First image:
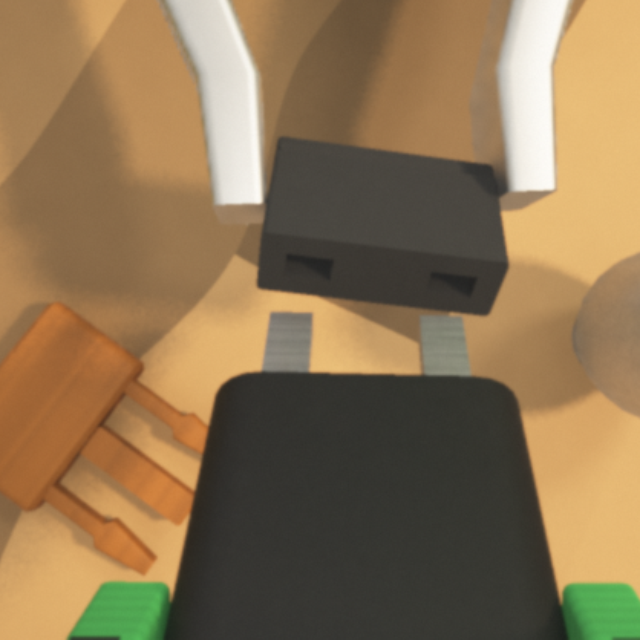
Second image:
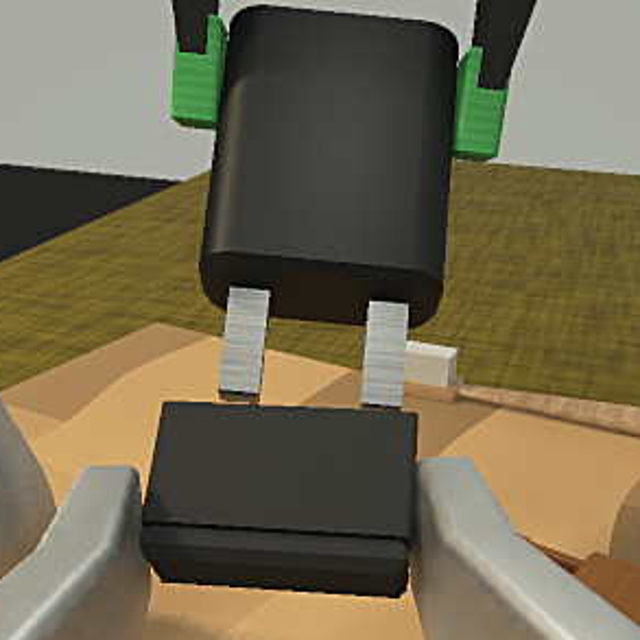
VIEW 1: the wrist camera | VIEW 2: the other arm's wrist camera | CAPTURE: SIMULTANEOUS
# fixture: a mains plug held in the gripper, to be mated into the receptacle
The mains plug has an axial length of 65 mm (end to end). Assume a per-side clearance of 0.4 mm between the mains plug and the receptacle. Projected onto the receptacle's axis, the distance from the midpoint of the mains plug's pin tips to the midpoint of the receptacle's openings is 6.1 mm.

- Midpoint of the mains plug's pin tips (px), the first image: (366, 321)
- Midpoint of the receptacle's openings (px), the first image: (380, 276)
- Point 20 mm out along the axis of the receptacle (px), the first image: (379, 389)
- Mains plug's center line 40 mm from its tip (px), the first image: (365, 580)
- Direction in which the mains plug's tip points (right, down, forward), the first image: [0.00, -0.54, 0.84]
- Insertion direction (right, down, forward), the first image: [0.03, -0.67, 0.75]
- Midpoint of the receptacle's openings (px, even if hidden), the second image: (292, 428)
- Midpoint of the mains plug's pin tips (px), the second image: (309, 405)
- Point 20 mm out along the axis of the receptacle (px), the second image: (306, 317)
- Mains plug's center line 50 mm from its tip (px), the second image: (336, 124)
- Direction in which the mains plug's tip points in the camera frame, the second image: [-0.09, 0.97, -0.22]
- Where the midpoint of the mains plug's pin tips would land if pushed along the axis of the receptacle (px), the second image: (304, 440)
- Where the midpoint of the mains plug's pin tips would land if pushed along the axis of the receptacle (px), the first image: (366, 289)
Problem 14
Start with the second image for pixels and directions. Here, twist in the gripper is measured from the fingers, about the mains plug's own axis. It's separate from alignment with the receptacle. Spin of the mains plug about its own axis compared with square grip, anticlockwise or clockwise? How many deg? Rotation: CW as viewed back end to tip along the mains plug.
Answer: Clockwise, 1.8°
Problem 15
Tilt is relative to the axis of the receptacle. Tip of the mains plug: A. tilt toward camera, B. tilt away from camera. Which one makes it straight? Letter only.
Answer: A
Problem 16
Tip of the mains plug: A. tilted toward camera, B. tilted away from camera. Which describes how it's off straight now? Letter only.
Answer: B
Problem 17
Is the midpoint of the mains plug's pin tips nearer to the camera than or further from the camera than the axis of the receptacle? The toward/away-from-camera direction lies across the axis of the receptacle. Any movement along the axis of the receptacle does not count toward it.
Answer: Further
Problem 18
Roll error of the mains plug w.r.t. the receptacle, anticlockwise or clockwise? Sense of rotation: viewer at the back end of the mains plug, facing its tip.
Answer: Anticlockwise
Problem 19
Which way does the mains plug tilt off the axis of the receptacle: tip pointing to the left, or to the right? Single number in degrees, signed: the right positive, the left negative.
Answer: 1.3
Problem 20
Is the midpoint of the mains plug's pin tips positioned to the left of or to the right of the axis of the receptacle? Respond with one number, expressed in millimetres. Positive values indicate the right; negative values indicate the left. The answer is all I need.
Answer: 2.1
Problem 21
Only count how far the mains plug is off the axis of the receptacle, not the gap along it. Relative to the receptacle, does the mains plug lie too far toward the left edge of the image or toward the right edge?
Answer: It lies too far toward the right edge.
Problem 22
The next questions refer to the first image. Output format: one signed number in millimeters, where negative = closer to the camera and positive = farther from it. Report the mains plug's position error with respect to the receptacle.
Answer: 3.2
